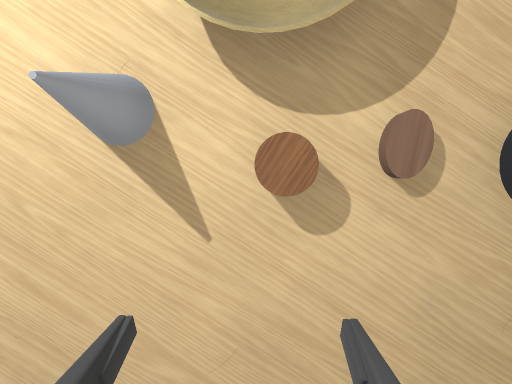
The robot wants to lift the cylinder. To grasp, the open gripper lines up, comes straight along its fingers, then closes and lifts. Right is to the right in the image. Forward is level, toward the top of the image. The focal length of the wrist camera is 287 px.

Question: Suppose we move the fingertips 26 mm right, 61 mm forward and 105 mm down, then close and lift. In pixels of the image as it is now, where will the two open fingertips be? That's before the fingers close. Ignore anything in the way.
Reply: [230, 168] and [340, 168]

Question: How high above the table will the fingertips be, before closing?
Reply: 24 mm

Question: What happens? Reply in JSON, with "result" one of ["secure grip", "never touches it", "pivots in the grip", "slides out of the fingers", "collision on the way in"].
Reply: {"result": "secure grip"}

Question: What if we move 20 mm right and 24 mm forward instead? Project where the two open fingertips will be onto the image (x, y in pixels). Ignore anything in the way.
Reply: [184, 266] and [395, 268]

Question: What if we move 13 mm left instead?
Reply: [103, 323] and [307, 326]

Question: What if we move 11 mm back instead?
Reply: [136, 350] and [340, 353]

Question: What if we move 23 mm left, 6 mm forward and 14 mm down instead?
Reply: [97, 293] and [279, 296]

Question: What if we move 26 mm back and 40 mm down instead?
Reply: [169, 329] and [319, 332]

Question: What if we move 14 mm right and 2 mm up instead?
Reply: [167, 327] and [379, 330]

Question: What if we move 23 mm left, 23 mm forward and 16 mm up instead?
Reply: [43, 282] and [284, 285]

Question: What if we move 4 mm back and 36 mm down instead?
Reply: [166, 294] and [321, 296]
